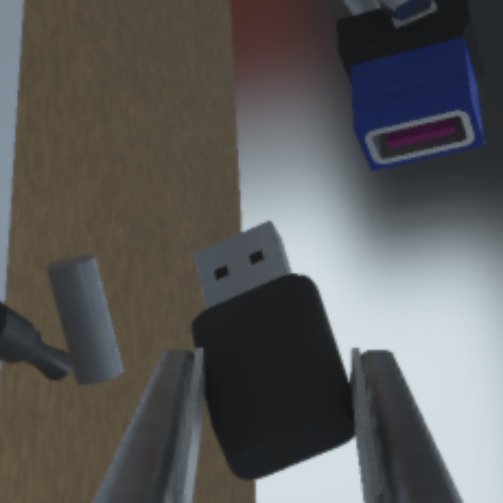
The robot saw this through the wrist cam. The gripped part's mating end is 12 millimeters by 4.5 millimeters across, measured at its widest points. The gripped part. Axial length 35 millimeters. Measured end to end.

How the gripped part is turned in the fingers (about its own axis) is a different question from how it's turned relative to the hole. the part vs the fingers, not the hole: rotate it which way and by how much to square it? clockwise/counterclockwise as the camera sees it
clockwise, 22°

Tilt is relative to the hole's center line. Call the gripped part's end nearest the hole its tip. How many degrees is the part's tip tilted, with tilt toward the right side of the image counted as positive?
-14°

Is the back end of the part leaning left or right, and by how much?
Right, 14°

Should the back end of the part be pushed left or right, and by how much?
Left, 14°

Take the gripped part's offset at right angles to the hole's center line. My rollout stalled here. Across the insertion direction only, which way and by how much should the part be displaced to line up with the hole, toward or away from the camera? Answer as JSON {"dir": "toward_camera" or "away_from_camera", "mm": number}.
{"dir": "toward_camera", "mm": 6.5}

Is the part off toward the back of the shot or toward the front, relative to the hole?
Toward the back

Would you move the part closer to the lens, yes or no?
Yes

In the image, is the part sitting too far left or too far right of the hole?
Left

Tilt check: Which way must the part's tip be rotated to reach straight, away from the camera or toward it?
The tip must be rotated 6° toward the camera.

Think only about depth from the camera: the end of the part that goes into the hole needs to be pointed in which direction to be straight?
Toward the camera
